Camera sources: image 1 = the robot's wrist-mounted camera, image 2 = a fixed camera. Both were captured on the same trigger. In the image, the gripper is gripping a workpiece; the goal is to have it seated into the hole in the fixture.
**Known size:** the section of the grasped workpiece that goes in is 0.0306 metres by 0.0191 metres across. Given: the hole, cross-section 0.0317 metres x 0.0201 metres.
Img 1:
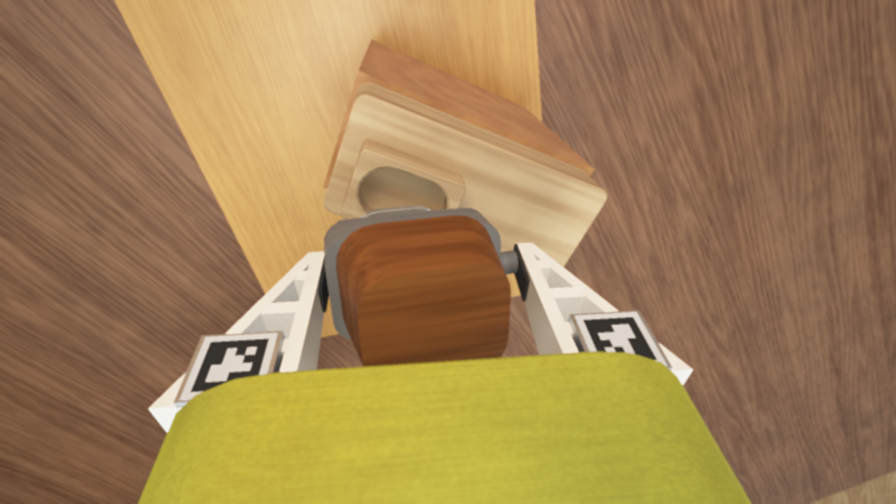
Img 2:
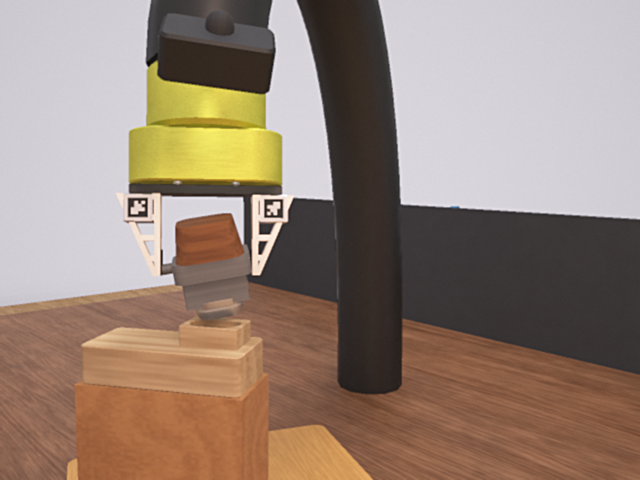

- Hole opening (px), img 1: [403, 202]
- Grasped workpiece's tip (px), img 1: [395, 229]
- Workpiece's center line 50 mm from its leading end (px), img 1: [427, 303]
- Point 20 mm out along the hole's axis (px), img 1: [405, 229]
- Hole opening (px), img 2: [215, 322]
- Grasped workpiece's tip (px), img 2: [220, 313]
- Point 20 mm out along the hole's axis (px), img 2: [215, 291]
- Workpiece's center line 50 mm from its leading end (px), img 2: [207, 237]
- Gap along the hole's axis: 4 mm
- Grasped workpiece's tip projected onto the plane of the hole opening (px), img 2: [220, 319]
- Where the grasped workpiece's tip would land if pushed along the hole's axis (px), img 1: [395, 224]
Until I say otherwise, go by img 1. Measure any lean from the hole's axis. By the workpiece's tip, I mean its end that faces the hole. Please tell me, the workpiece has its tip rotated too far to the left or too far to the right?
Too far to the left.
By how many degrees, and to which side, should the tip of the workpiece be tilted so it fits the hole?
9° to the right
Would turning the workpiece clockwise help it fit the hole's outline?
Yes.
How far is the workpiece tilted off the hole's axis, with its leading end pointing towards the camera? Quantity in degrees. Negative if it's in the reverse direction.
-6
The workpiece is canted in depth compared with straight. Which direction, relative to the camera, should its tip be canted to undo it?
Toward the camera
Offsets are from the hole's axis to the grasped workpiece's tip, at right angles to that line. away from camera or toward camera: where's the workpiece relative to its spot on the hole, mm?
away from camera, 9 mm
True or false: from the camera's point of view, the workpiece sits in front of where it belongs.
False
